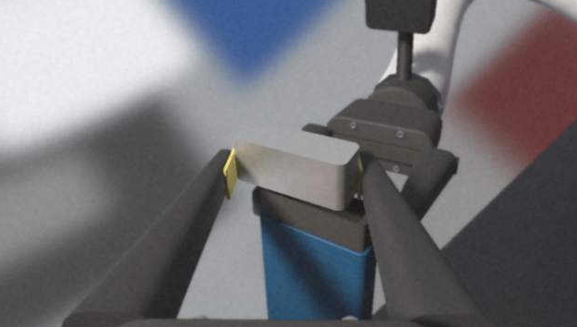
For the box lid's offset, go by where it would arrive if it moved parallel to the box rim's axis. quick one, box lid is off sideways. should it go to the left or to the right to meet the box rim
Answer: to the right
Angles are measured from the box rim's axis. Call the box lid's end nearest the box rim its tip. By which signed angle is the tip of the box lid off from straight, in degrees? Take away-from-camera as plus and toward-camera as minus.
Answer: +2°
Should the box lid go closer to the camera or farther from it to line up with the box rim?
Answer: Closer
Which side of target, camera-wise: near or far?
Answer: Far.
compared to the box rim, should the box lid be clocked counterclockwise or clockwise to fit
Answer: clockwise
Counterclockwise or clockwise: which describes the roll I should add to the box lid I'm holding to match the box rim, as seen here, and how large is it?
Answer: Clockwise, 2°.
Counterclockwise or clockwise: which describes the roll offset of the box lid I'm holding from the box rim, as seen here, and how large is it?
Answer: Counterclockwise, 2°.
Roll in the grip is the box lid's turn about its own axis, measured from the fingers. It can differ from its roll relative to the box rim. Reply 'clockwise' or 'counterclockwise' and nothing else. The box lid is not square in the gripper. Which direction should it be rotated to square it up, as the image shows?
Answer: counterclockwise
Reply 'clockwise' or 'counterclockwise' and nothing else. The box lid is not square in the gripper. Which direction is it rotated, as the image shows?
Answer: clockwise
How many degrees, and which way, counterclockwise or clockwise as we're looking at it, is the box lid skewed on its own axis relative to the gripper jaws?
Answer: 27 degrees clockwise
